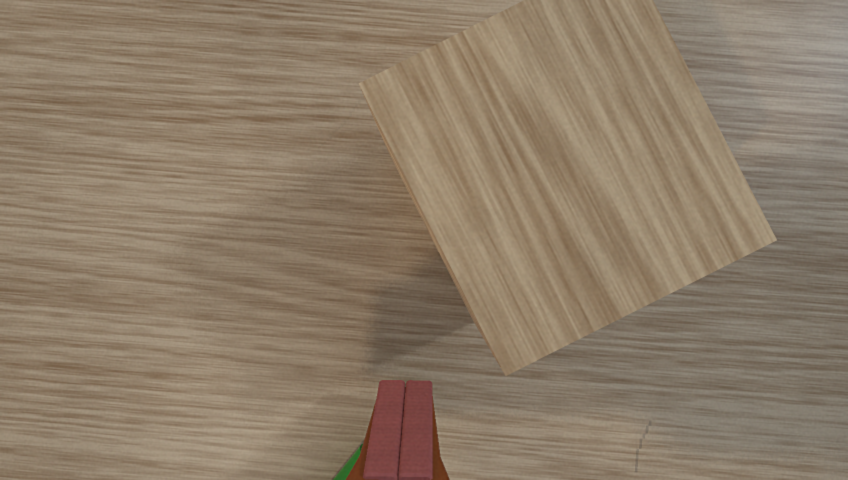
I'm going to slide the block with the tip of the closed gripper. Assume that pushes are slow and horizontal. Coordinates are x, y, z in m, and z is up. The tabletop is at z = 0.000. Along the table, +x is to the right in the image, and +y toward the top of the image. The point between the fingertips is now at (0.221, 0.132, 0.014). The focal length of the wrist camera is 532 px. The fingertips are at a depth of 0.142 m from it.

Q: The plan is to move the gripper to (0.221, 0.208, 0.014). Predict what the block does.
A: It slides, and turns clockwise by about 15° (seen from above).
